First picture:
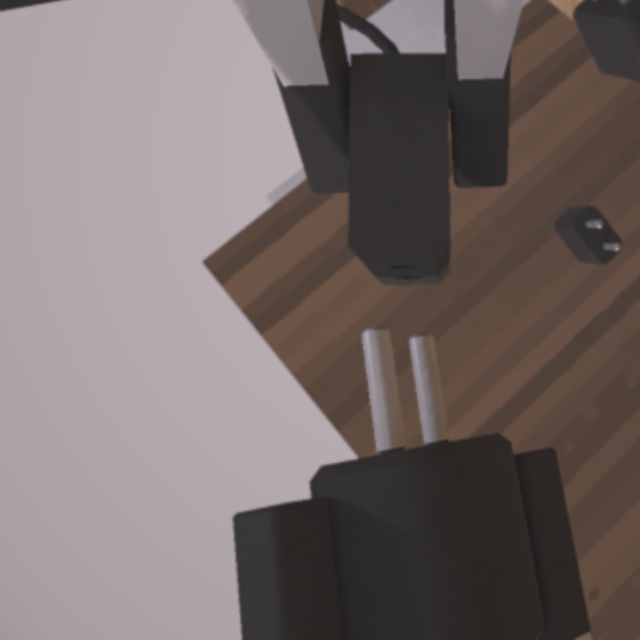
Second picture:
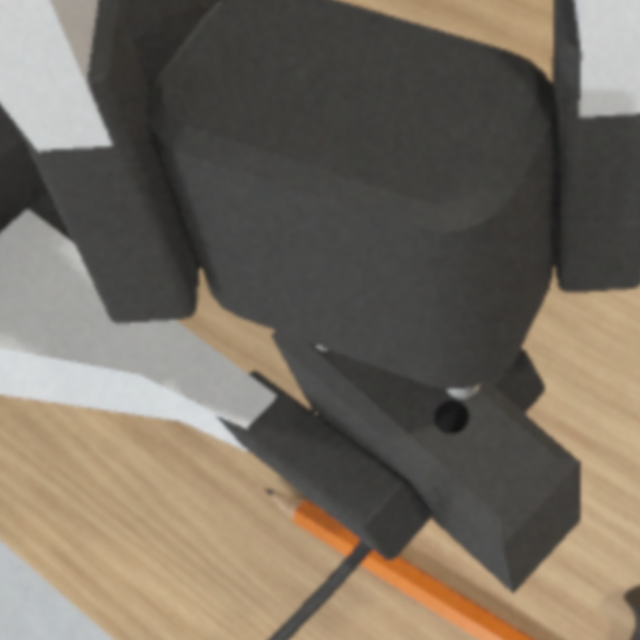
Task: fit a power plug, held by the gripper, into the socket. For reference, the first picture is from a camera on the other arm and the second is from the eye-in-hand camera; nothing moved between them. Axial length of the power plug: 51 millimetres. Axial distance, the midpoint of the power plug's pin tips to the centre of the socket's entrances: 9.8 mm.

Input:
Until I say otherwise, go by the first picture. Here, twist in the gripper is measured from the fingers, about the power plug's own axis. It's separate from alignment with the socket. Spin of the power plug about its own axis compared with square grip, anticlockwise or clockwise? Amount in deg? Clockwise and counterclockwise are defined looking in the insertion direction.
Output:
27° clockwise
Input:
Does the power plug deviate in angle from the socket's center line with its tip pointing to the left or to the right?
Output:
Left
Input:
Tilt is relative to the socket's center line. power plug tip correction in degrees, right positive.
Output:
8
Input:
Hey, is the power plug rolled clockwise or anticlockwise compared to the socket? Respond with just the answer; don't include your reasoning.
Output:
Anticlockwise
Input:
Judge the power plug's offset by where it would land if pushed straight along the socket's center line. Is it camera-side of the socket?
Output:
No.
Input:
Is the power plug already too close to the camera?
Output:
No
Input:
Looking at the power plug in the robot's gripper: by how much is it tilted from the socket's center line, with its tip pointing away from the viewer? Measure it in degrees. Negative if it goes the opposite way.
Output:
+6
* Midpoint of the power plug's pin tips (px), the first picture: (399, 332)
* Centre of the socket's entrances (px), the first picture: (406, 272)
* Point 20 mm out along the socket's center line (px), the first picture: (406, 395)
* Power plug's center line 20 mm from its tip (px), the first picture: (417, 456)
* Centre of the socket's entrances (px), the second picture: (401, 372)
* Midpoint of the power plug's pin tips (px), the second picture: (395, 361)
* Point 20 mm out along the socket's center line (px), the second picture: (381, 314)
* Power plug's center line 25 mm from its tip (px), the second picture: (376, 246)
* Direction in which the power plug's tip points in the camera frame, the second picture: [0.00, 0.56, 0.83]
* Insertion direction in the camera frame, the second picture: [0.03, 0.41, 0.91]
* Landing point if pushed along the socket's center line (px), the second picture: (404, 387)
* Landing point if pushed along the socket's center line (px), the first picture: (399, 274)
